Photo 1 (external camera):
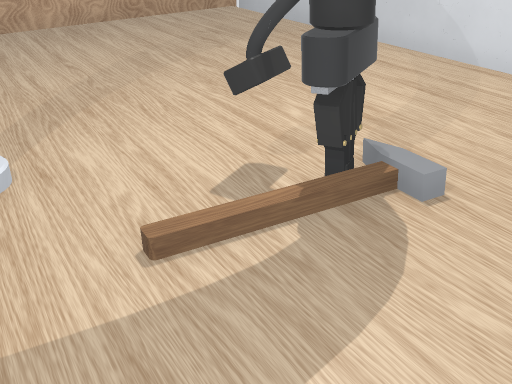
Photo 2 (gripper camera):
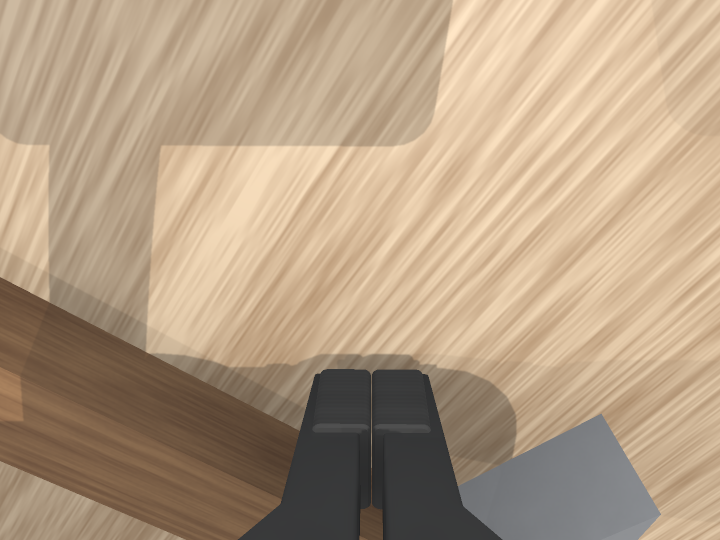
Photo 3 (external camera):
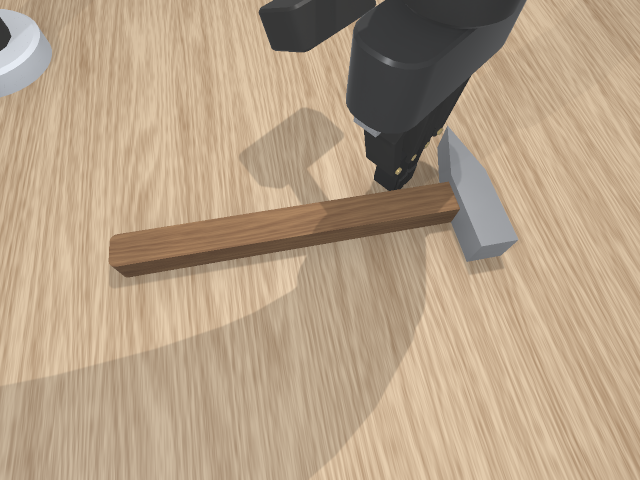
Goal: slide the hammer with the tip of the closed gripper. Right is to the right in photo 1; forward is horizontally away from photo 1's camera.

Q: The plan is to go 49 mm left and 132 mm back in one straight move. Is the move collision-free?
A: No.
